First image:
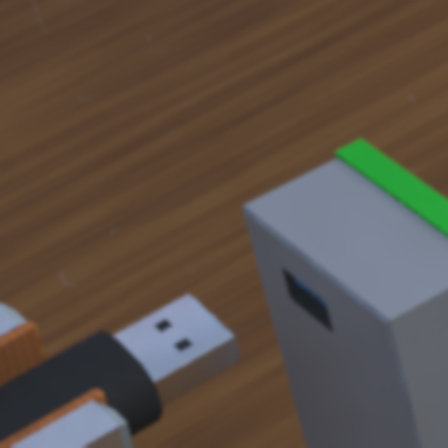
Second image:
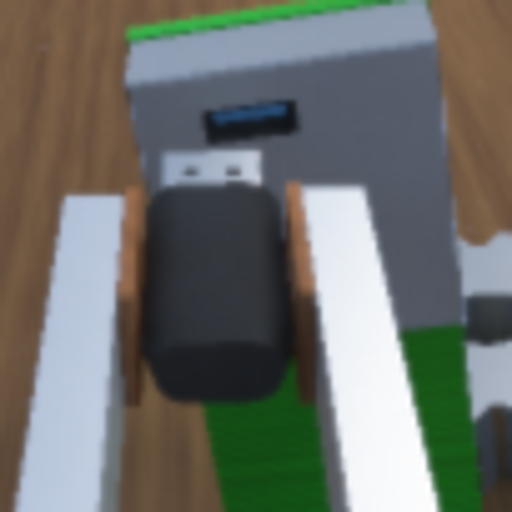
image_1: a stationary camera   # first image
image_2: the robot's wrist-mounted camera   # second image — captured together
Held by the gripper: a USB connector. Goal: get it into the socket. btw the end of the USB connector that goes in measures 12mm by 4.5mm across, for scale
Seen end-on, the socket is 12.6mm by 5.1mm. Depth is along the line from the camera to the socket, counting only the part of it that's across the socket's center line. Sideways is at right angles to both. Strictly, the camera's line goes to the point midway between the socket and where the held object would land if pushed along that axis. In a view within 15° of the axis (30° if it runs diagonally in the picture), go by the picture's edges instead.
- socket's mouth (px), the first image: (307, 300)
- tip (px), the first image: (215, 326)
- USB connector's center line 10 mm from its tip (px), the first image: (146, 365)
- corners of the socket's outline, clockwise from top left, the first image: (281, 266), (325, 301), (334, 334), (290, 298)
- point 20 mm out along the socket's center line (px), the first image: (168, 373)
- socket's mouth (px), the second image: (250, 122)
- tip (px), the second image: (211, 166)
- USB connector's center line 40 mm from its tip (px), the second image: (217, 350)
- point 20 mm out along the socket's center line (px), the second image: (251, 193)
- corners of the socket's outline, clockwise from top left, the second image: (201, 111), (295, 98), (300, 132), (207, 145)
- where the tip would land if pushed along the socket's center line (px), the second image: (213, 128)
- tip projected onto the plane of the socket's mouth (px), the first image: (290, 286)
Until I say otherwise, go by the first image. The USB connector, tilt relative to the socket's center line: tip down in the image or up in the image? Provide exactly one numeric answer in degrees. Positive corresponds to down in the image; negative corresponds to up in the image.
-2
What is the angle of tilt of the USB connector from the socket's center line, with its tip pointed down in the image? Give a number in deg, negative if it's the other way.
-2
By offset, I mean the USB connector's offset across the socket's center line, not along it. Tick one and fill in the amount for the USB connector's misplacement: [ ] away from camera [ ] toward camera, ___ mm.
Away from camera, 4.4 mm
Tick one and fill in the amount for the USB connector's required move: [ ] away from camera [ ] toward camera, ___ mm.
Toward camera, 4.4 mm
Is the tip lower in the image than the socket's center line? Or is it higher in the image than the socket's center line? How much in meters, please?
higher, 0.0026 m
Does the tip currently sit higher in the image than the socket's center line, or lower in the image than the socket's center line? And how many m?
higher, 0.0026 m
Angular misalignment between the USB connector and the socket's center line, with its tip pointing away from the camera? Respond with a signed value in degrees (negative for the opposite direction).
+1
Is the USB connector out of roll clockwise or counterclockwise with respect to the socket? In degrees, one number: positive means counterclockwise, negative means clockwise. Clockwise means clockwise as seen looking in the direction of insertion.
-8
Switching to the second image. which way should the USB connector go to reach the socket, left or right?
right
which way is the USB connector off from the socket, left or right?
left
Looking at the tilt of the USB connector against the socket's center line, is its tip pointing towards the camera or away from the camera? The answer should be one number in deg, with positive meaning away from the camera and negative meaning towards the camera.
-1
